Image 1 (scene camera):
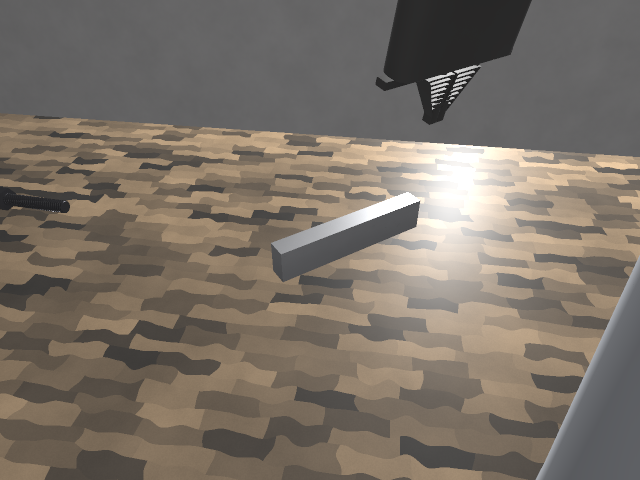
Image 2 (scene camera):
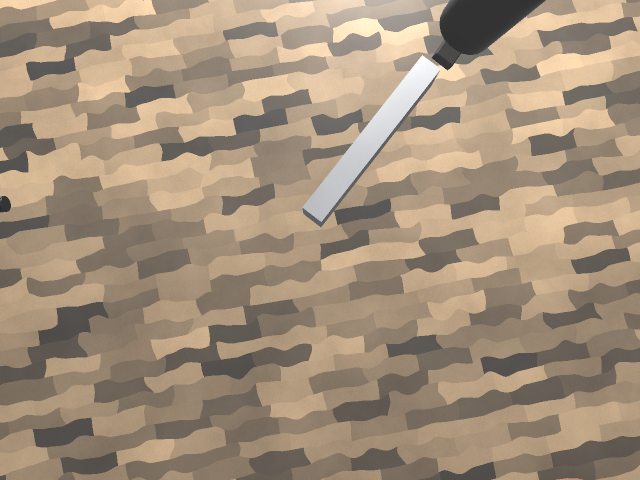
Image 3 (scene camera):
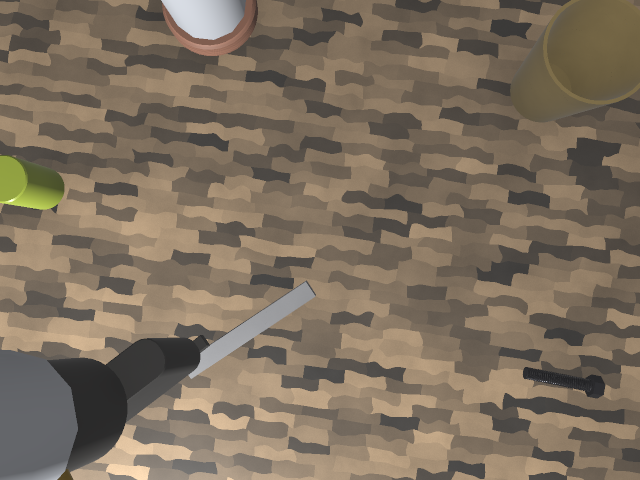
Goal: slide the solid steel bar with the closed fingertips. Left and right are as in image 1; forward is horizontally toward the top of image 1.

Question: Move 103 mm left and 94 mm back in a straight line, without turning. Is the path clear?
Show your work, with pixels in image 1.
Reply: Path of the gripper's tip: (432, 120) to (296, 181)
Height above the table: 99 mm to 99 mm
Nothing is in the way.
Answer: Yes.
